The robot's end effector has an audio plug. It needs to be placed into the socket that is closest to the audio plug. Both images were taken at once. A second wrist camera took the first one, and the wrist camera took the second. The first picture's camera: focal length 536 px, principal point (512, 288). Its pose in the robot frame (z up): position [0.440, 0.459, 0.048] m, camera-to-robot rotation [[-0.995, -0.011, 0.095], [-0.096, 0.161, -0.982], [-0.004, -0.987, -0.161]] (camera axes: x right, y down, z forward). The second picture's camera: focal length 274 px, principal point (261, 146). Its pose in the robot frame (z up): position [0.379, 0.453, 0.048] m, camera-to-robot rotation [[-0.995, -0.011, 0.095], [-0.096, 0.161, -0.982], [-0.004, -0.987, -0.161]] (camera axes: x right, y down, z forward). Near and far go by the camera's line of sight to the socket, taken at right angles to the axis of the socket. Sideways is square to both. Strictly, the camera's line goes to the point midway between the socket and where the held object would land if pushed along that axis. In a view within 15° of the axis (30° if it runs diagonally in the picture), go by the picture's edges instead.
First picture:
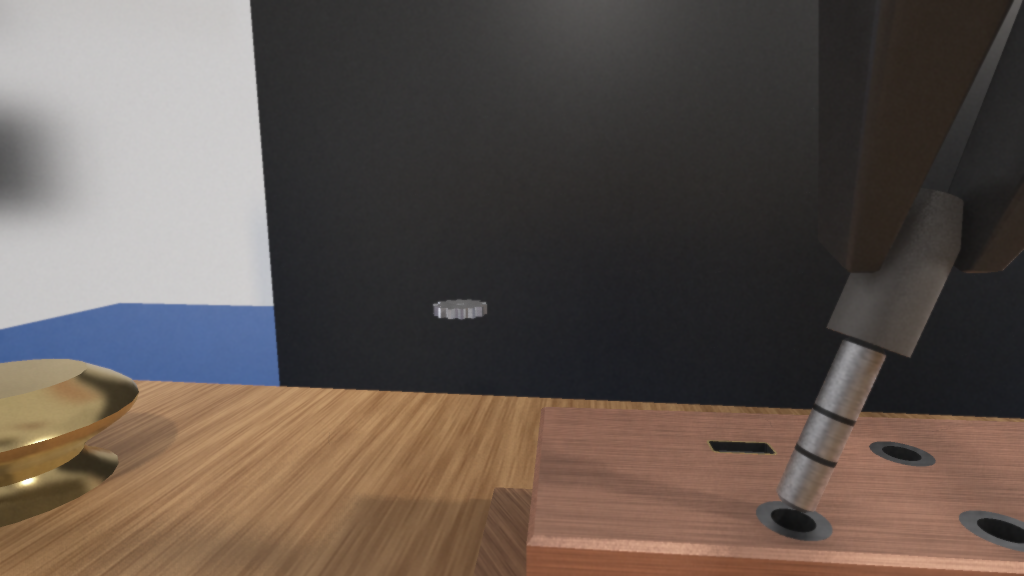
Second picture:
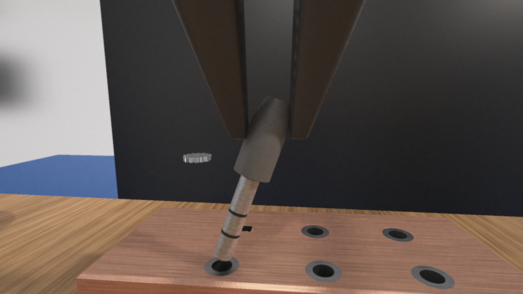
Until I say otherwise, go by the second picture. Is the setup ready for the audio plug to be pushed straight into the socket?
No. Swing the audio plug's top 20 degrees left, pivoting on its bottom. Then guide it straight in.
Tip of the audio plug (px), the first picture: (792, 504)
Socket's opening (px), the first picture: (793, 520)
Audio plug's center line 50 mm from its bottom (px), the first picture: (919, 226)
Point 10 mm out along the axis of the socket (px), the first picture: (797, 465)
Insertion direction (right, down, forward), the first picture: [0.00, 0.99, 0.16]
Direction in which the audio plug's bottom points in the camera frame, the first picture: [-0.34, 0.93, 0.12]
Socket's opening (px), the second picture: (222, 265)
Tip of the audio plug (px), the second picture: (221, 257)
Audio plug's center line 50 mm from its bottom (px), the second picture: (273, 115)
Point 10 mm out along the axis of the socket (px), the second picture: (221, 237)
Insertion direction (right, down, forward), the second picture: [0.00, 0.99, 0.16]
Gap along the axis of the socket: 2.8 mm
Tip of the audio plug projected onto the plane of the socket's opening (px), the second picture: (221, 265)
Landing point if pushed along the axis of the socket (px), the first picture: (791, 519)
